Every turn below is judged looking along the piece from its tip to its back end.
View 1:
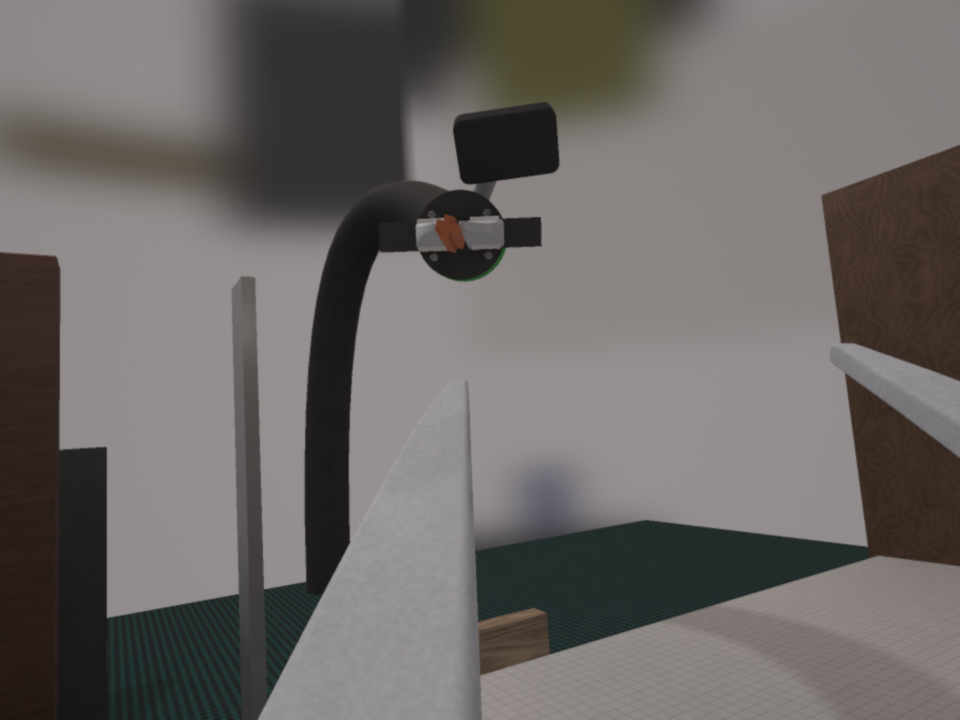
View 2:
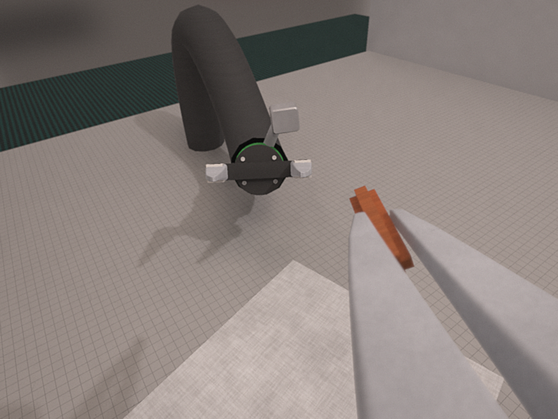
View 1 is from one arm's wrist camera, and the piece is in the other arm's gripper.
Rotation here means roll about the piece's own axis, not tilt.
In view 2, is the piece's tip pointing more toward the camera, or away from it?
Away
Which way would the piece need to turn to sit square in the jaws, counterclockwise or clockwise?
Counterclockwise
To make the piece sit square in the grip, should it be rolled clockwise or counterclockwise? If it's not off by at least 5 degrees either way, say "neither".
Counterclockwise
